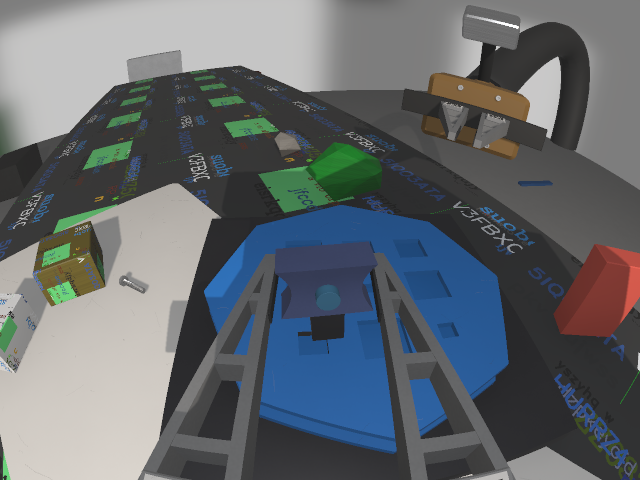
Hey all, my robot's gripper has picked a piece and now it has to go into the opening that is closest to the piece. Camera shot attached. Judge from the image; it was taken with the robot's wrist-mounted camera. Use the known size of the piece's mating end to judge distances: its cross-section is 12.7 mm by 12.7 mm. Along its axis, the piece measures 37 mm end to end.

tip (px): [326, 328]
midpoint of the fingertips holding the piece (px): [324, 258]
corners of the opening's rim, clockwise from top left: [297, 331], [326, 330], [329, 353], [299, 355]
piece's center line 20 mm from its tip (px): [325, 292]
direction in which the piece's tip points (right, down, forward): [0.03, 0.84, 0.54]
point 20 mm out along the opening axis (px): [313, 313]
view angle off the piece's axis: 42°
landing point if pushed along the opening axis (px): [325, 345]
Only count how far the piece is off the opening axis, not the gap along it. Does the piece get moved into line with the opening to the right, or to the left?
left
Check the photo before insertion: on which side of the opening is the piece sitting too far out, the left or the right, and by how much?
The right, 5.5 mm
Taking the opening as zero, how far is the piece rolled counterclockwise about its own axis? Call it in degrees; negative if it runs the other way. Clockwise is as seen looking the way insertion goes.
0
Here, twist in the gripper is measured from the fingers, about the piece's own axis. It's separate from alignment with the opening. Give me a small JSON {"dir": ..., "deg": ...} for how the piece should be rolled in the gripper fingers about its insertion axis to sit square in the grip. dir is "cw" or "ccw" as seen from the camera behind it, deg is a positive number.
{"dir": "cw", "deg": 6}
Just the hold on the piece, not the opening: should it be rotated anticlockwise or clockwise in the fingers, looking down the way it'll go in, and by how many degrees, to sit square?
Clockwise, 6°
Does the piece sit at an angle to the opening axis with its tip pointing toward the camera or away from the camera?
toward
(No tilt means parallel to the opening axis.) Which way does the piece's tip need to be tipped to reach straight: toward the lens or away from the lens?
Away from the lens, by 4°.
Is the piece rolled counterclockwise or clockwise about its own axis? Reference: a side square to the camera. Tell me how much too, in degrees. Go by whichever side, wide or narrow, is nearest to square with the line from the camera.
5° counterclockwise
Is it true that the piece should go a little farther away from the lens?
Yes
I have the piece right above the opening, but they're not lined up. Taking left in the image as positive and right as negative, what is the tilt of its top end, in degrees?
4°
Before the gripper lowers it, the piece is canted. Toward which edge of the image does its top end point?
Left
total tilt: 5°
